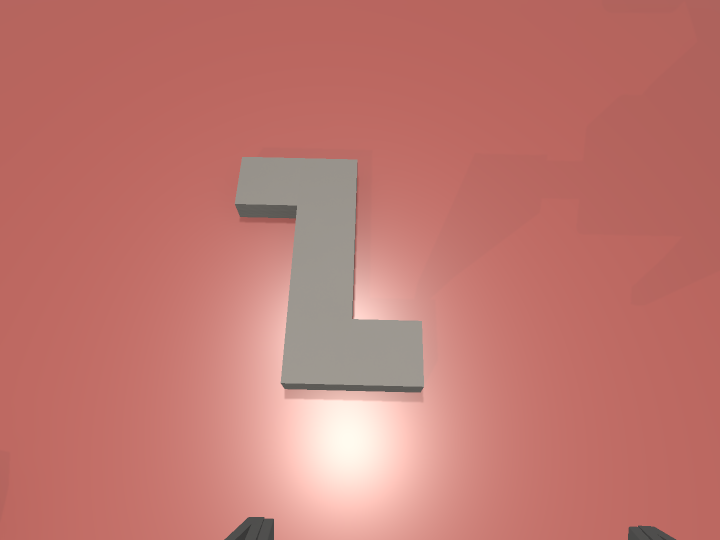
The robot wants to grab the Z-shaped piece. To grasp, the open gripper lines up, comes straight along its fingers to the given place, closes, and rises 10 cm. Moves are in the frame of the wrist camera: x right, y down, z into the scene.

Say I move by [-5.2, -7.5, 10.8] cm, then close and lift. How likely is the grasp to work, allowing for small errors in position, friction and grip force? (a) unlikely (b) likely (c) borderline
c

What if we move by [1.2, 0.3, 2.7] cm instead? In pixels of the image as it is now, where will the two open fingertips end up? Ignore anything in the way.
[330, 490] and [616, 496]

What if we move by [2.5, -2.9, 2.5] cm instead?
[375, 384] and [665, 391]

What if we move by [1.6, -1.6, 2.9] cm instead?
[344, 423] and [627, 430]

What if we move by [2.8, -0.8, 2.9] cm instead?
[384, 449] and [667, 455]

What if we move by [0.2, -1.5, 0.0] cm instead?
[283, 465] and [635, 473]
